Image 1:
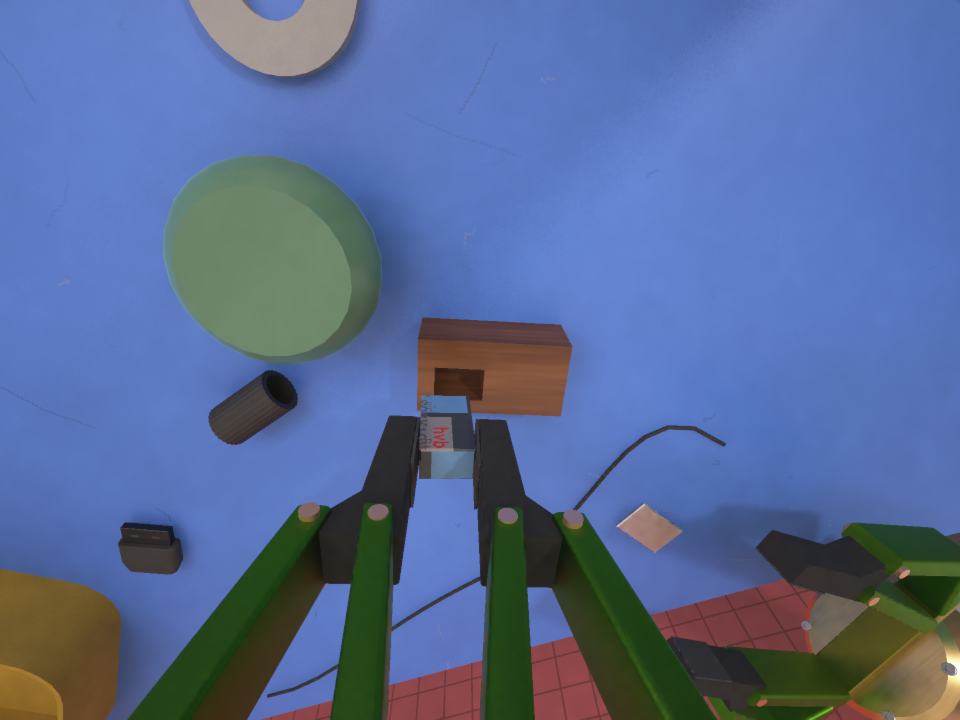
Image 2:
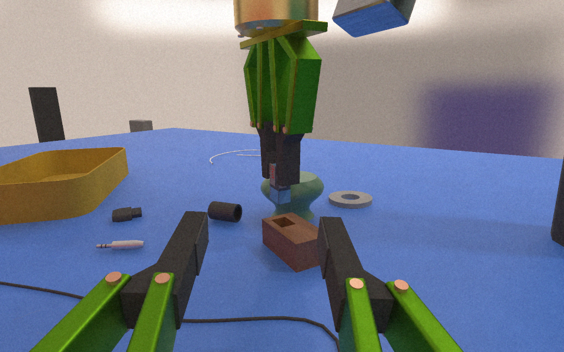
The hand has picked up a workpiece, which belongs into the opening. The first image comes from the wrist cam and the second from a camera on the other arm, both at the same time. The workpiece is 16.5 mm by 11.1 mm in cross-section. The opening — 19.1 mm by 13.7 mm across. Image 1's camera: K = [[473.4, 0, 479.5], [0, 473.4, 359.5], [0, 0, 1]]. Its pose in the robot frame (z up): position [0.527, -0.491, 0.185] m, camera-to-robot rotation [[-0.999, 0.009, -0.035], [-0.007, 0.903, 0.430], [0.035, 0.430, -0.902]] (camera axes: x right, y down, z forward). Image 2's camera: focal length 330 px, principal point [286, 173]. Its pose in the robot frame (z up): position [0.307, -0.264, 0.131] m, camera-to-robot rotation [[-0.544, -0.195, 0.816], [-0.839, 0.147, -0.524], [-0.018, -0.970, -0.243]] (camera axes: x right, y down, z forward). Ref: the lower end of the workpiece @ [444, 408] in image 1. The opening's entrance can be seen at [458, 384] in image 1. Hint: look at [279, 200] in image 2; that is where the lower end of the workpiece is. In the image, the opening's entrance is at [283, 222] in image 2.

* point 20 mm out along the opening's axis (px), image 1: [458, 411]
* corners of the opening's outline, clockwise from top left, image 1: [434, 367], [484, 369], [482, 400], [433, 398]
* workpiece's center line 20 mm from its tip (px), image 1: [446, 441]
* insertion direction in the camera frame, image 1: [-0.04, -0.43, 0.90]
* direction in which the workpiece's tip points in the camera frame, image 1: [-0.09, -0.43, 0.90]
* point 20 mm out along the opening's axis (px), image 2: [282, 199]
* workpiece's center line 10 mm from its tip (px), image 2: [279, 189]
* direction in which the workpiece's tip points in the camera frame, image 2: [-0.01, 0.96, 0.29]
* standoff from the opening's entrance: 18 mm
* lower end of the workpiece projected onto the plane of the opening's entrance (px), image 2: [280, 220]
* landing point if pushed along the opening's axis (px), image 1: [446, 384]

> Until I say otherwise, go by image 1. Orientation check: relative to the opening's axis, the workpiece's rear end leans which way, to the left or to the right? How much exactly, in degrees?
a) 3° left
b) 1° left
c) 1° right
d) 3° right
d

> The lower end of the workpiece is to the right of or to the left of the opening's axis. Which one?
left

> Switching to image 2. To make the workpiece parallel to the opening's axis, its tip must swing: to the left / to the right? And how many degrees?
1° right
